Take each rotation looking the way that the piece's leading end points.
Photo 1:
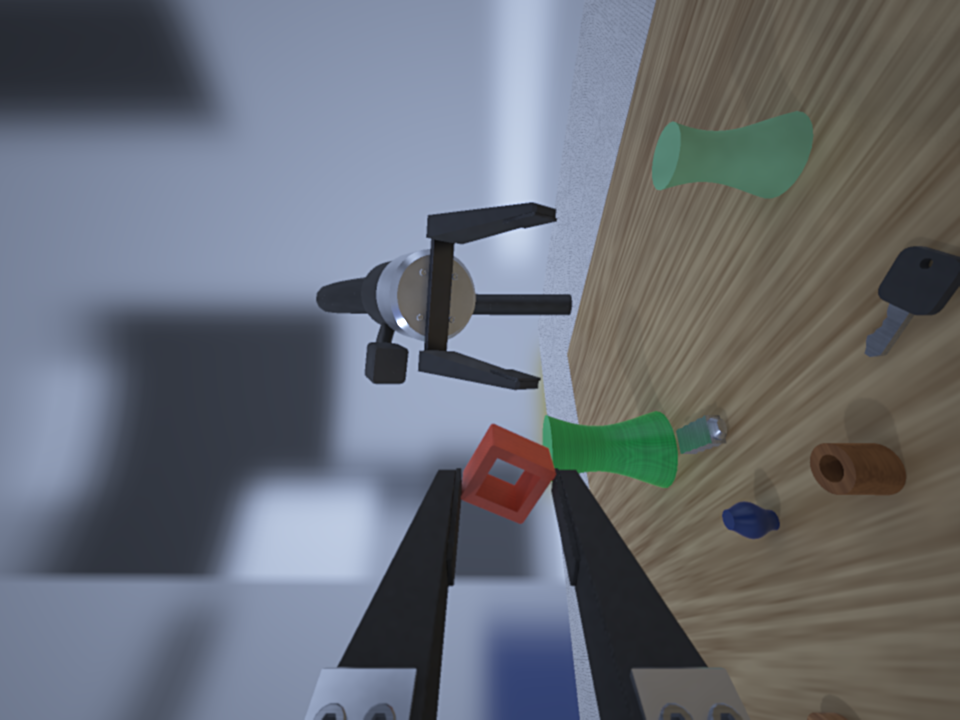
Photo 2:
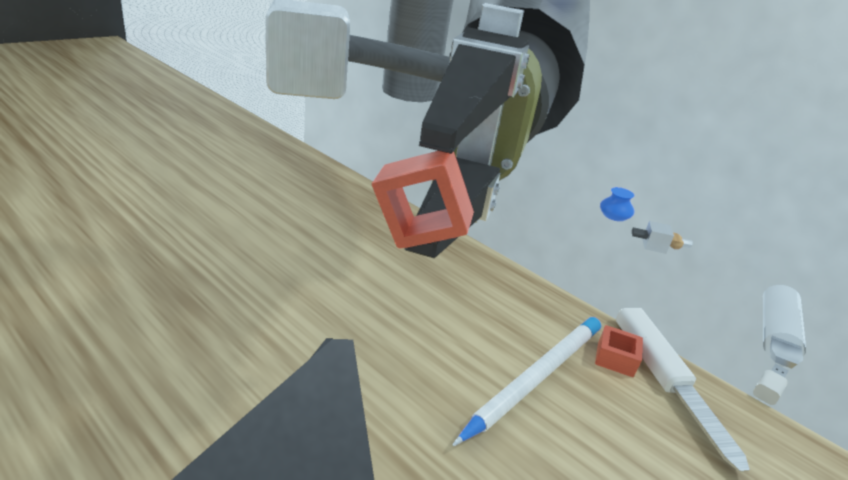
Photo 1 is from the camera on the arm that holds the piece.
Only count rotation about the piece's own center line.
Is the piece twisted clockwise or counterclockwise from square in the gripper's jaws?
Clockwise
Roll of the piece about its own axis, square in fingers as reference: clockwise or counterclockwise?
Clockwise
